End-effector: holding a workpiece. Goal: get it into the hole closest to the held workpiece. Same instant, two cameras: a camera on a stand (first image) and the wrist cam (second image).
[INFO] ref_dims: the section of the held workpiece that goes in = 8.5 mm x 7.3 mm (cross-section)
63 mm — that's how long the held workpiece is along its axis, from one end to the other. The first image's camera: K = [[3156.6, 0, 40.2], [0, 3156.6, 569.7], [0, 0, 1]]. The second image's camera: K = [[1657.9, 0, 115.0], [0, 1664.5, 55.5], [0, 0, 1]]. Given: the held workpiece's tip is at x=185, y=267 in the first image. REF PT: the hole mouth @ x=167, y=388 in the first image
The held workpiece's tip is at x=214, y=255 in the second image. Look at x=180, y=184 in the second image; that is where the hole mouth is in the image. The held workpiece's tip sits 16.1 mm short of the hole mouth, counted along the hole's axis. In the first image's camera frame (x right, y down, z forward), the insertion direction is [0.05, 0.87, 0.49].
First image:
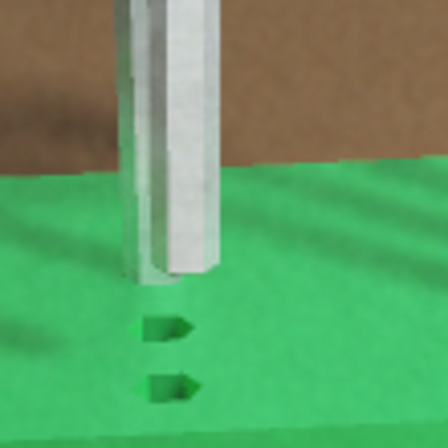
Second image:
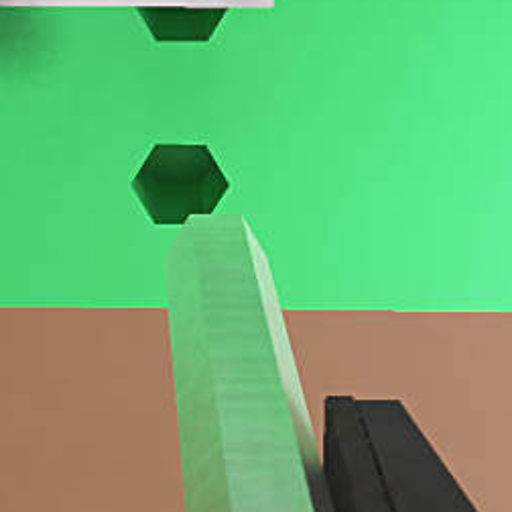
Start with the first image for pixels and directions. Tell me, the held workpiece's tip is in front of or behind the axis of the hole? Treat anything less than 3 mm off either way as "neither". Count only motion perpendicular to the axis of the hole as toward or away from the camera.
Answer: neither

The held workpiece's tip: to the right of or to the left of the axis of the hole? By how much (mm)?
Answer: right, 2.6 mm

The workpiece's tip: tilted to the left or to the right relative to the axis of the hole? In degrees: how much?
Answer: left, 1.2 degrees

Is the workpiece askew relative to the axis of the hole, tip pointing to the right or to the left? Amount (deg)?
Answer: left, 1.2 degrees

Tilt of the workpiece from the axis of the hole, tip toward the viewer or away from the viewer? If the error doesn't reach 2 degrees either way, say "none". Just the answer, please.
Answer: toward

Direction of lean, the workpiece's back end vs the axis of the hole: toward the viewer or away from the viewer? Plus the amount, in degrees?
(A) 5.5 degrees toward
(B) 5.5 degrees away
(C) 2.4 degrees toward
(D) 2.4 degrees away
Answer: B
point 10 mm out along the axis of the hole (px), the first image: x=164, y=315
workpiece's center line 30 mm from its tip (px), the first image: x=183, y=26
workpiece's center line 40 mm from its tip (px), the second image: x=254, y=481
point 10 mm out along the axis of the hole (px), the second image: x=181, y=229
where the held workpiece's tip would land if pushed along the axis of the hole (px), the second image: x=209, y=181
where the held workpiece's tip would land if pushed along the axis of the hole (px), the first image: x=188, y=385

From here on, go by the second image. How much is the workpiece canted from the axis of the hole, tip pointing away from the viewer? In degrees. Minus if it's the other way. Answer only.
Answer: +5.3

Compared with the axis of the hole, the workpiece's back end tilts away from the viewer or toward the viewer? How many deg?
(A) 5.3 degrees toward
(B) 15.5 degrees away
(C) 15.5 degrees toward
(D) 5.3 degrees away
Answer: A
